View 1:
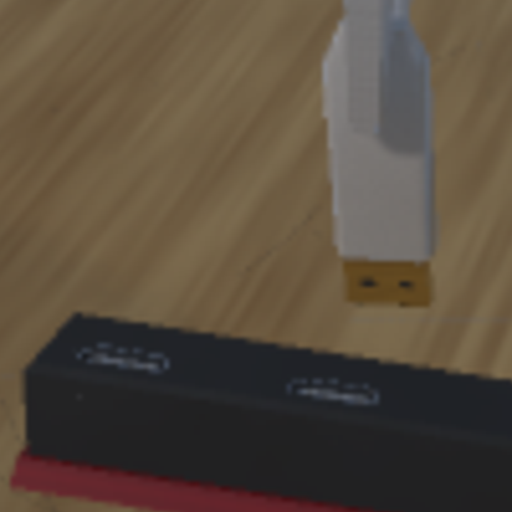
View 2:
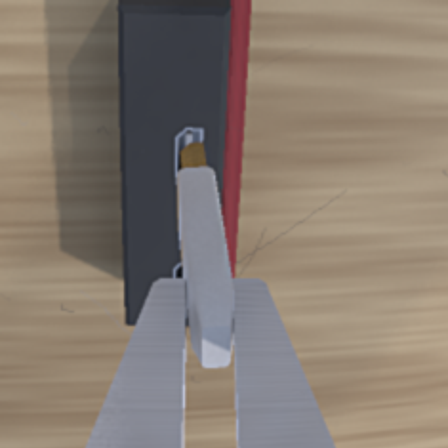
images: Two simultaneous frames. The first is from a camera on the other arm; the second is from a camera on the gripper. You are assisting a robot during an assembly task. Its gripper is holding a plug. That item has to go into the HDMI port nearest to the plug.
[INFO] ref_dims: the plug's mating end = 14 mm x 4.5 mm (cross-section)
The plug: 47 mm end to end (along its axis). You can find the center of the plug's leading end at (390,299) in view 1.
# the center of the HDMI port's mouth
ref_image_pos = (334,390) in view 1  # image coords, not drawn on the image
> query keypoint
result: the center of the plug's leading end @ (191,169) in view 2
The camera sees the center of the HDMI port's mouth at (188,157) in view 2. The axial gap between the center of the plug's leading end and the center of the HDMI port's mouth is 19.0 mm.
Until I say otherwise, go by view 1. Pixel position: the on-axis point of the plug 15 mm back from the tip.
(385,217)

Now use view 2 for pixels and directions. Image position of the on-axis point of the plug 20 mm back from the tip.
(200,236)

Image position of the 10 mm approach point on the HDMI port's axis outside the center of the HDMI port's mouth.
(187,182)

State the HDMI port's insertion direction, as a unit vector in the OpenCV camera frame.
[0.00, -0.52, 0.85]

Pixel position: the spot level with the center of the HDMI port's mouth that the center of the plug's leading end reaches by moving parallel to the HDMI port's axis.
(192,122)

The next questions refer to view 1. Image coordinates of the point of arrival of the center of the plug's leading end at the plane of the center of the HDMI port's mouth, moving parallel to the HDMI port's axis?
(385,400)

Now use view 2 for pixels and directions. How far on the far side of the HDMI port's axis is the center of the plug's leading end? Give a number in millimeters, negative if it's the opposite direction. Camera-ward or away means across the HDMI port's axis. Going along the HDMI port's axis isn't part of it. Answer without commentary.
-9.2

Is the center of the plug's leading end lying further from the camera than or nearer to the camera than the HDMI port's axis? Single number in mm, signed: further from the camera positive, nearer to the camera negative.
-9.2

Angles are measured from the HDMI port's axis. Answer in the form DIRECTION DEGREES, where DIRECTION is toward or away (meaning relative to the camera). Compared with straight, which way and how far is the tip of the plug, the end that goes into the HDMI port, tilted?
toward 4.6

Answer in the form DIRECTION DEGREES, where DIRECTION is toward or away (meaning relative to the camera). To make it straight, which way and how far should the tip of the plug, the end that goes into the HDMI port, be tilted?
away 4.6

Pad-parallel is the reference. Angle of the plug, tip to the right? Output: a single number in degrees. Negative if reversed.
-5.4

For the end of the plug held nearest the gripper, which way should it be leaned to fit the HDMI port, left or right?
left

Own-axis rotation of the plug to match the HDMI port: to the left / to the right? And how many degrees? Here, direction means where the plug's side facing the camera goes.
2.1 degrees right

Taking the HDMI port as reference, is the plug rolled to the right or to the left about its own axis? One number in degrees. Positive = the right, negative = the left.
-2.1

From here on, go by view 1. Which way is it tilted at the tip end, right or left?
right

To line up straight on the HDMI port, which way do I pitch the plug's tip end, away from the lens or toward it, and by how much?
Toward the lens, 4.5°
